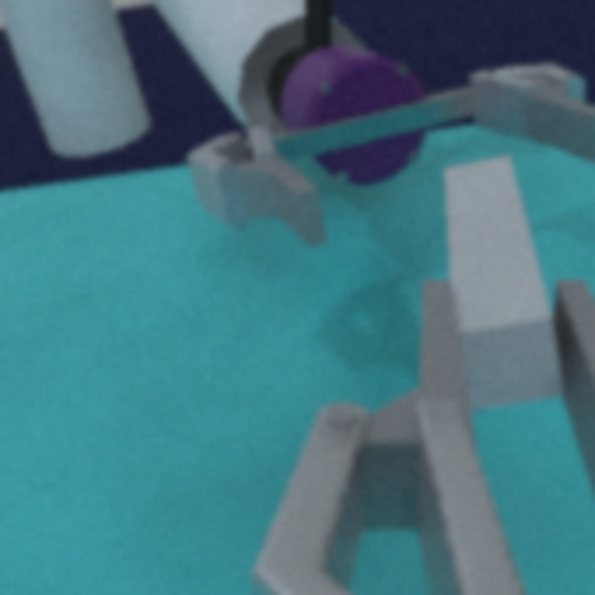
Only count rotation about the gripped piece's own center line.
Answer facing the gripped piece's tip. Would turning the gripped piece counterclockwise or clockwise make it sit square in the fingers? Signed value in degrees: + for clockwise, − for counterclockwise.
-13
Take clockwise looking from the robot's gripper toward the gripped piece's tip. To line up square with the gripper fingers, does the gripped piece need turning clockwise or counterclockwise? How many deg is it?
clockwise, 13°
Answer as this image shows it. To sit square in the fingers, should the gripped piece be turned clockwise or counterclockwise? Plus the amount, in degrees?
clockwise, 13°
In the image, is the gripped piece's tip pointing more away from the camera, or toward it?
away
